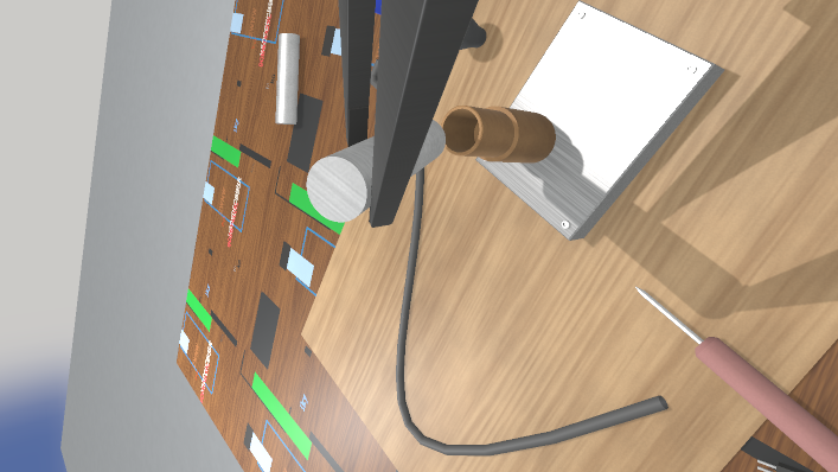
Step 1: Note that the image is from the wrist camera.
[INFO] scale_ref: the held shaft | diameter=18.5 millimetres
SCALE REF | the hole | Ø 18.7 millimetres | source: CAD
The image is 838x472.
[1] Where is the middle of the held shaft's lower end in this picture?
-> [423, 139]
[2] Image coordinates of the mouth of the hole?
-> [460, 130]
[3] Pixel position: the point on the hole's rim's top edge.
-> [462, 108]
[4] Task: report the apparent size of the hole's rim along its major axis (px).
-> 44 px
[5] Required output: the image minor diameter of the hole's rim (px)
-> 36 px
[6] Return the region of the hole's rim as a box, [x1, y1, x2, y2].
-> [442, 108, 479, 152]
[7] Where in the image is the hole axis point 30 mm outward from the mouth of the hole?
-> [413, 125]
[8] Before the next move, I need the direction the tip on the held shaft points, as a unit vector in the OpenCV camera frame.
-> [0.46, -0.20, 0.87]
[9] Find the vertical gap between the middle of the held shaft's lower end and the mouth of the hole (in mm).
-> 18.7 mm
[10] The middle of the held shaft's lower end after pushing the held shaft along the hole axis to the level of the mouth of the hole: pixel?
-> [451, 141]
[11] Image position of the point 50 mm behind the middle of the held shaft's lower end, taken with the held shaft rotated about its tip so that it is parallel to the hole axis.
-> [329, 132]
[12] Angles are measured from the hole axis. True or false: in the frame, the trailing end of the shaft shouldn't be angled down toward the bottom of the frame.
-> True
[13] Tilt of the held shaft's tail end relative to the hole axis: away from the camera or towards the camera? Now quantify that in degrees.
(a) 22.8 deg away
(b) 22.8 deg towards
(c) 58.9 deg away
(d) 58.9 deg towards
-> b
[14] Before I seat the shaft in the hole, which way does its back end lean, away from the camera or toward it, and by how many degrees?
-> Toward the camera, by 22.8 degrees.
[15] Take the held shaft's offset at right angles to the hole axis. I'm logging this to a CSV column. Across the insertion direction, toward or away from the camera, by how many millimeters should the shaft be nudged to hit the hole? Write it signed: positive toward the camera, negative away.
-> 4.0
